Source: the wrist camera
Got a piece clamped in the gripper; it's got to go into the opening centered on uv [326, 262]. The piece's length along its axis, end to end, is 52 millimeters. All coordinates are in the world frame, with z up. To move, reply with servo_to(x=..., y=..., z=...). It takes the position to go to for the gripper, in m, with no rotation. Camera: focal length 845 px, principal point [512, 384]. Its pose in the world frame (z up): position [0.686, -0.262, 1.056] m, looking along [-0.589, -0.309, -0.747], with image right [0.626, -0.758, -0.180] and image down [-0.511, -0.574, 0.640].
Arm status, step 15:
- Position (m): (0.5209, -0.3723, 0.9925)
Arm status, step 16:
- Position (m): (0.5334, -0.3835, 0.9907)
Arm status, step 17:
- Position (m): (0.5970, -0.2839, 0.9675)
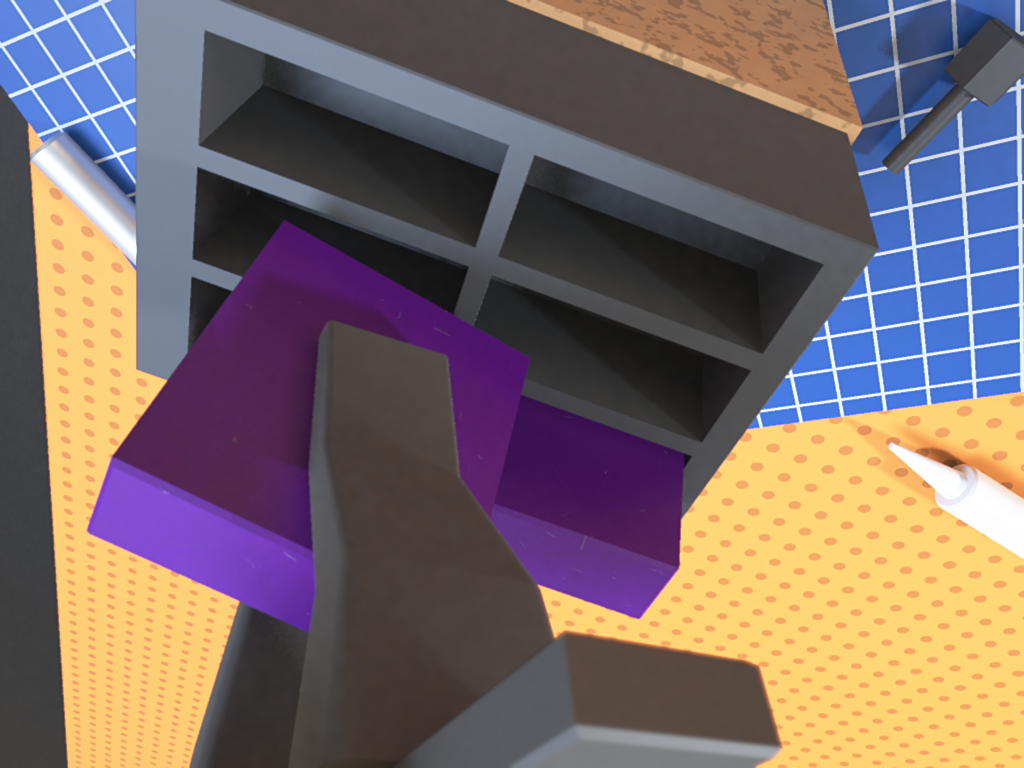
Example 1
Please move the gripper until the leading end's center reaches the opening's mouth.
servo_to(x=0.5924, y=-0.2703, z=0.9598)
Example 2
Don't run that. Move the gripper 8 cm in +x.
servo_to(x=0.6770, y=-0.2839, z=0.9675)
